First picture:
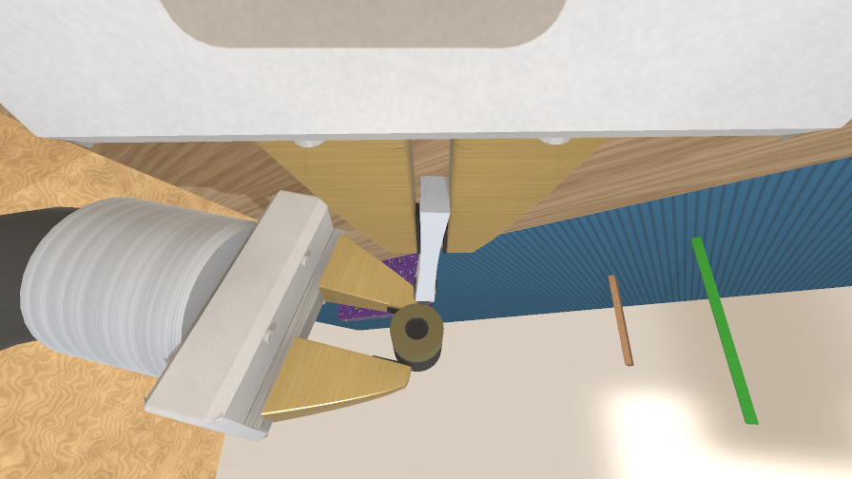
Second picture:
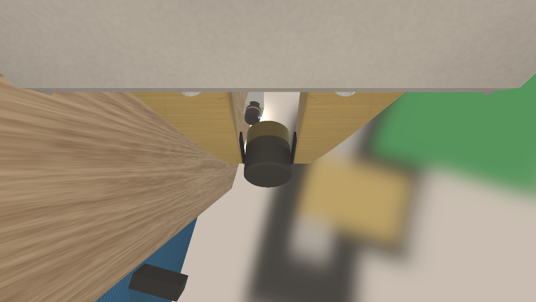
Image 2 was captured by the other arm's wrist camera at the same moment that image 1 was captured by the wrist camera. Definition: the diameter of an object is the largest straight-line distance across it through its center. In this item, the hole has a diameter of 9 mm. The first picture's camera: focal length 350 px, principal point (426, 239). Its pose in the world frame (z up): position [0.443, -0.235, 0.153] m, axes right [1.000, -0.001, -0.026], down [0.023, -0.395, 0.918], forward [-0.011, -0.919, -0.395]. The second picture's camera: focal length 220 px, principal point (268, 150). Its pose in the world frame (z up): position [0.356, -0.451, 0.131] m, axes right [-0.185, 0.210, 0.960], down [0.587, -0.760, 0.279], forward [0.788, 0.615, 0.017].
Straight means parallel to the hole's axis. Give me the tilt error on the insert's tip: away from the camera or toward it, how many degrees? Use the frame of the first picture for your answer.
Away from the camera, 4°

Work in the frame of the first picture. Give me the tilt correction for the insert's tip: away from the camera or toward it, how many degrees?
Toward the camera, 4°

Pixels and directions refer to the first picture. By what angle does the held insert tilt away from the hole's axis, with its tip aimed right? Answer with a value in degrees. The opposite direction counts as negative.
-2

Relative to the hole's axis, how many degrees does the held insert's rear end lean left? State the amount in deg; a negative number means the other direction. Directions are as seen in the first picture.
-2

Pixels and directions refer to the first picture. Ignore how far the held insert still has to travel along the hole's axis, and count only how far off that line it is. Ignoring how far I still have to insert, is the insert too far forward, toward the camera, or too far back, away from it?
It's too far back.

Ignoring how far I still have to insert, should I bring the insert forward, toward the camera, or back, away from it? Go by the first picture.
I should bring it forward.
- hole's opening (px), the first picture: (416, 328)
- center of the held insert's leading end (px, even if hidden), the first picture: (424, 295)
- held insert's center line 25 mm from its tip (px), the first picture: (427, 265)
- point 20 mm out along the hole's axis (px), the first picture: (415, 306)
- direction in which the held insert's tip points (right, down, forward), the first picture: [-0.05, 0.53, 0.85]
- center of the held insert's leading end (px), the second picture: (252, 120)
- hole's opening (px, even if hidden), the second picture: (268, 135)
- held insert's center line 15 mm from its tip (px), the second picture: (254, 102)
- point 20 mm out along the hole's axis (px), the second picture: (268, 108)
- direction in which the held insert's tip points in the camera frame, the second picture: [-0.05, 0.77, -0.64]
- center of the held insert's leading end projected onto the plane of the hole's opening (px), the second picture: (250, 136)
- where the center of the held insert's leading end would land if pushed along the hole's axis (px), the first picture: (424, 308)

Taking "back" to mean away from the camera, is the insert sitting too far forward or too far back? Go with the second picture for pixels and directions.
too far back

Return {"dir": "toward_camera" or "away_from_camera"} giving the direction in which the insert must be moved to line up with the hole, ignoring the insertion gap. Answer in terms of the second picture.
{"dir": "toward_camera"}

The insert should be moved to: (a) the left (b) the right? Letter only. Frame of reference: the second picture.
b

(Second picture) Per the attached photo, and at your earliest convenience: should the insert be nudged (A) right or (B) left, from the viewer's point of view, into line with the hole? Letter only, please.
A

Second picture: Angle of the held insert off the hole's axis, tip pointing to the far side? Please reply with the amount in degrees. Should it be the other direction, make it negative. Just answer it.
-3

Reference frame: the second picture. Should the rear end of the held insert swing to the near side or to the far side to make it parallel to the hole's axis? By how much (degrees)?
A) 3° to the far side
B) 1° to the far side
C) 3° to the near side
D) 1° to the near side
C
